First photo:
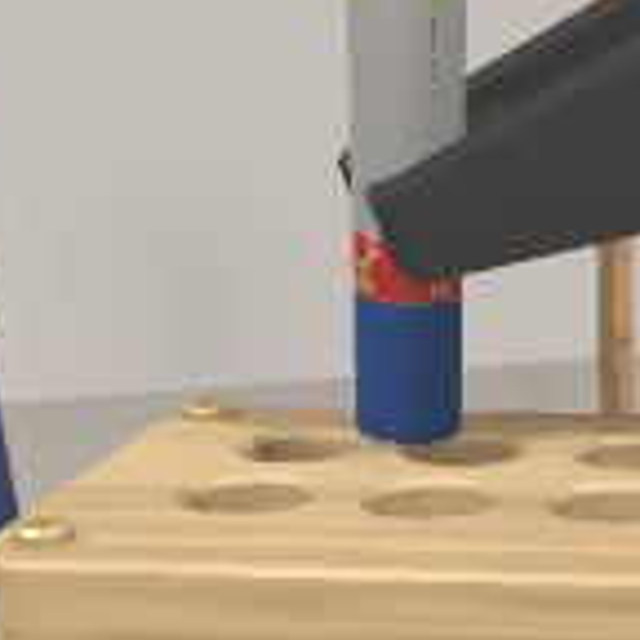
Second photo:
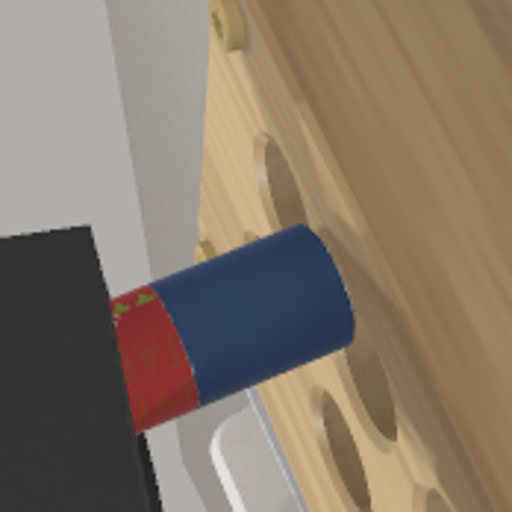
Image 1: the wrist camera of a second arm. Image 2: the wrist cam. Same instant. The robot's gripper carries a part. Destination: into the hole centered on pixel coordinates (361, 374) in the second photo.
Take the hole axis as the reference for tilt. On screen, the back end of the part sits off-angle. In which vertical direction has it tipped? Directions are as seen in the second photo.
Down

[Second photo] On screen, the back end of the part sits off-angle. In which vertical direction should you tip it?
Up

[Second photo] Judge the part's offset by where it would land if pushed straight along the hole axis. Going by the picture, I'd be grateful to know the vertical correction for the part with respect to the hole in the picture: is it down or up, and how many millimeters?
Down, 7.7 mm

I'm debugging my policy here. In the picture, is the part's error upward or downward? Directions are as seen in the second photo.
Upward

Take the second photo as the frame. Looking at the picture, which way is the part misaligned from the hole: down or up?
Up
